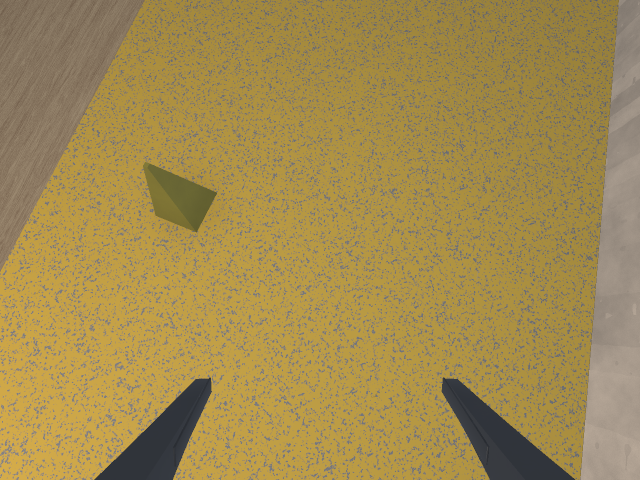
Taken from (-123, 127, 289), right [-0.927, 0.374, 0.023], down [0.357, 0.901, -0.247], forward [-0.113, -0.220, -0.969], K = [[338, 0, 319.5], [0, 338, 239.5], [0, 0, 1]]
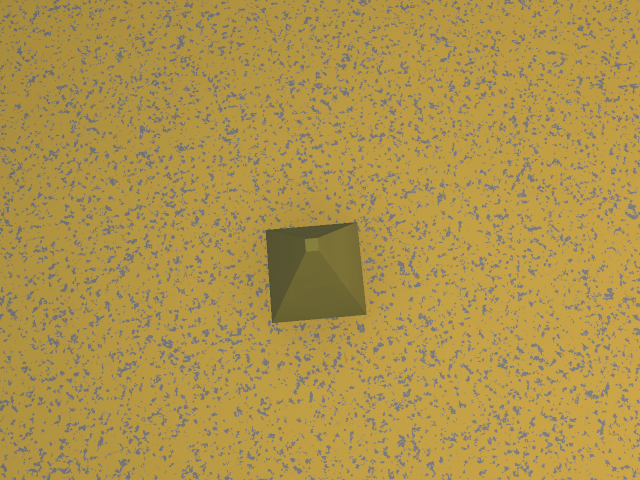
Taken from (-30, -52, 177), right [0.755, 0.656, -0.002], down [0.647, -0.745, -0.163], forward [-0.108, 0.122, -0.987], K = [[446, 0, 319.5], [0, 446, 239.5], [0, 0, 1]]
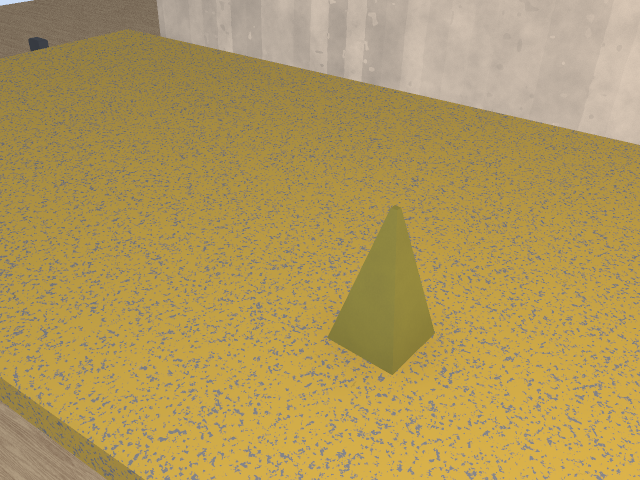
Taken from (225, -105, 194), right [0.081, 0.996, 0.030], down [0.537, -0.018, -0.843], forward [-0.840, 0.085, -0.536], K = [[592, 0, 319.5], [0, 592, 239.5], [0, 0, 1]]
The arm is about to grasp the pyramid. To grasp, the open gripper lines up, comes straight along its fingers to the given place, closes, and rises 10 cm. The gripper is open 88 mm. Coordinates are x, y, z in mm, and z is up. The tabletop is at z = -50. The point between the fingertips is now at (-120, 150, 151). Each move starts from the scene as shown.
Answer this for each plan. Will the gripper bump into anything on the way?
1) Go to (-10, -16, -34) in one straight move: No
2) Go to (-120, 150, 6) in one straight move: No
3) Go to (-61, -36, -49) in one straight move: Yes
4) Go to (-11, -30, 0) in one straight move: No
